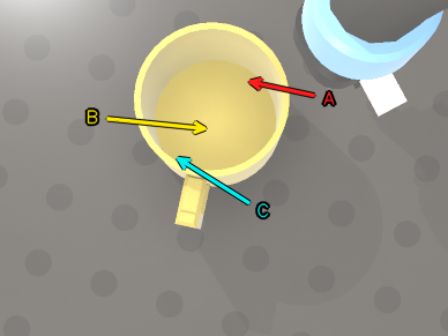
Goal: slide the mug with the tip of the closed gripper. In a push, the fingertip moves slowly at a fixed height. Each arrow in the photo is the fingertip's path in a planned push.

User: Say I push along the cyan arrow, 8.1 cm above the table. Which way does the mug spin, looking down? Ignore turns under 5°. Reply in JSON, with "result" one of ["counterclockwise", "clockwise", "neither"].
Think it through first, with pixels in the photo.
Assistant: The push goes from (248, 202) to (179, 159).
In the photo, it goes mostly left.
The center of mass is at (212, 122). Projected to the push's height, it's at (209, 112).
The push's line passes below the center of mass.
Pushing left, below the center of mass, turns it clockwise.
Answer: {"result": "clockwise"}
